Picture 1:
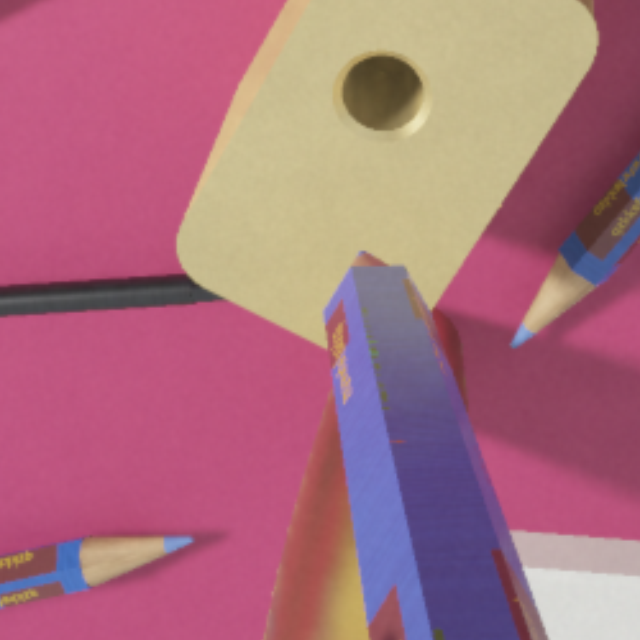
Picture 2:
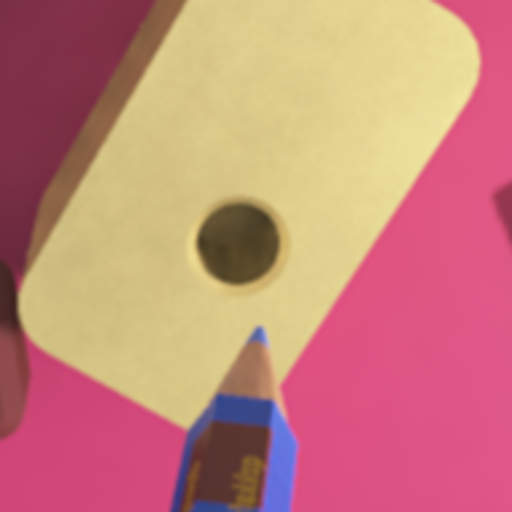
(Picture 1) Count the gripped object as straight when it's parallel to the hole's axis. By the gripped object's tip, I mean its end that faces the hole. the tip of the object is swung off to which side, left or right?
left

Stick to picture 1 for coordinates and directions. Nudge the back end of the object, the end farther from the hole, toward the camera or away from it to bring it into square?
Away from it

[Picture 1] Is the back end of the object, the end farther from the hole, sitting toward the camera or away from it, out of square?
Toward the camera

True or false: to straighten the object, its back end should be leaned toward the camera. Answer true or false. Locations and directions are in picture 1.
false

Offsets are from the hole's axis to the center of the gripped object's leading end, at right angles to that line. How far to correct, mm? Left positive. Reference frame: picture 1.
1.0 mm

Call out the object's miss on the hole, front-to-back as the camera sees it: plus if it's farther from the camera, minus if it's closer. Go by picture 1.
+1.4 mm

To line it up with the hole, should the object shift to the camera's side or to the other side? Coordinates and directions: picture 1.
the camera's side
